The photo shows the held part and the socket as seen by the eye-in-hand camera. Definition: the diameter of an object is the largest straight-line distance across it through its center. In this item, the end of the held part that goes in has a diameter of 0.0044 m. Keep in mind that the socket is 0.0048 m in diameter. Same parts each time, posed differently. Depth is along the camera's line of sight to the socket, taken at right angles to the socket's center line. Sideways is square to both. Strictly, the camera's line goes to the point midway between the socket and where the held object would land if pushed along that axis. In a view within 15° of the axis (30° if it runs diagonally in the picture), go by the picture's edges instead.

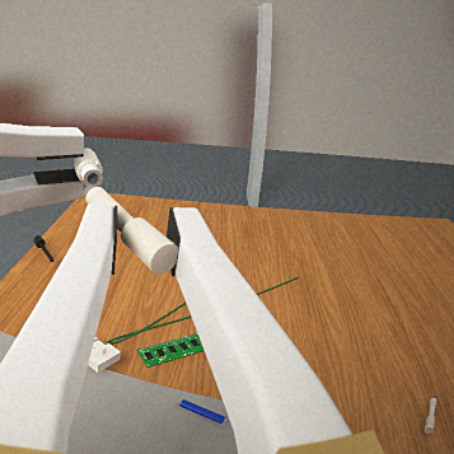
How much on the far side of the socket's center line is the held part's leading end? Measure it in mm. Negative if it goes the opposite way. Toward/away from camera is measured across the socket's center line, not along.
-1.5

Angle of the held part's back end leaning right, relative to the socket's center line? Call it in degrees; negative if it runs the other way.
15

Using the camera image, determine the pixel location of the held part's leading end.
[89, 190]

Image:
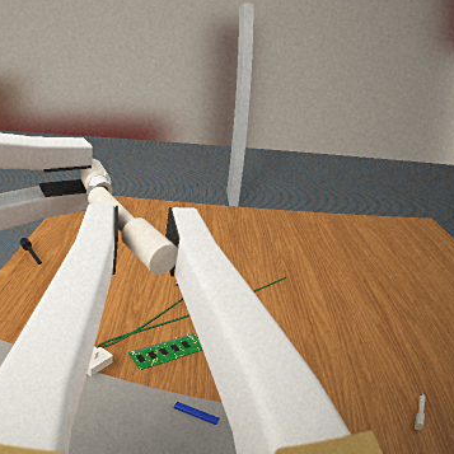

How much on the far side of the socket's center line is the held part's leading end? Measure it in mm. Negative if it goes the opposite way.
-6.0

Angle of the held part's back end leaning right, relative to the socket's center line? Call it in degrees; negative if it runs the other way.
10

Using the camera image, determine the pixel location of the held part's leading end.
[91, 190]

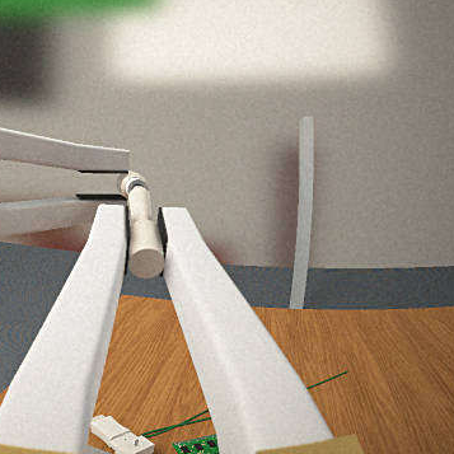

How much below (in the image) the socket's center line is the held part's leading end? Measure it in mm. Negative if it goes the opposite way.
0.1

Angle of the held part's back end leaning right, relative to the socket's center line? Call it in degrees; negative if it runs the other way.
-6

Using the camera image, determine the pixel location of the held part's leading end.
[138, 190]

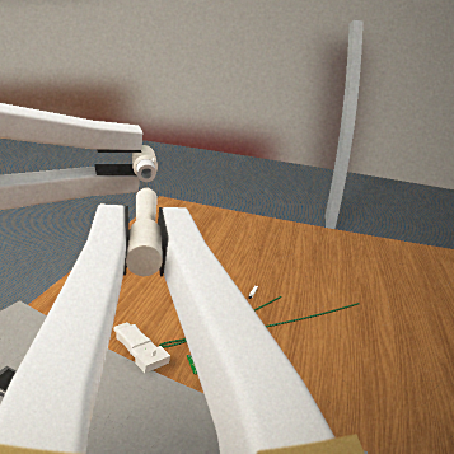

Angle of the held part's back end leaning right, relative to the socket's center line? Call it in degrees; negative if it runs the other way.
-4

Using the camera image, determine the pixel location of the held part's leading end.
[146, 192]

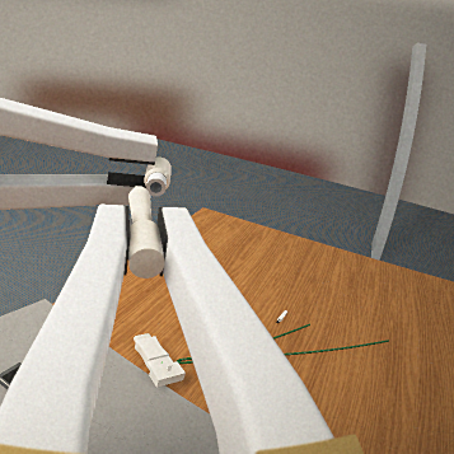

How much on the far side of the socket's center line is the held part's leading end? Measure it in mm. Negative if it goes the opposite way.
-1.7

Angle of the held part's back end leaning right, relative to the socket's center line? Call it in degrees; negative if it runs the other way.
9

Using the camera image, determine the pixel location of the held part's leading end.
[138, 190]

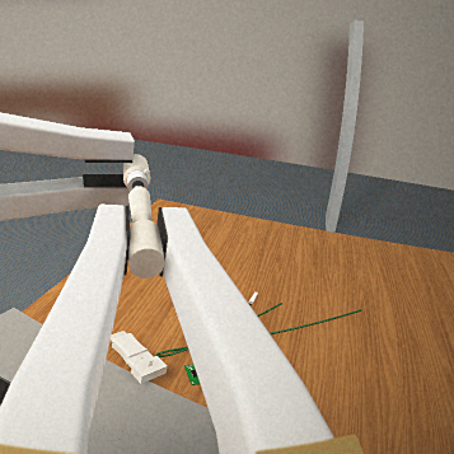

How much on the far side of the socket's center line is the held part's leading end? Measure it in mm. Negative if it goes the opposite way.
0.0

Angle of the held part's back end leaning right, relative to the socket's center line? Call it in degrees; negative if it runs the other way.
0

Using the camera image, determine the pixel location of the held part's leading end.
[138, 190]
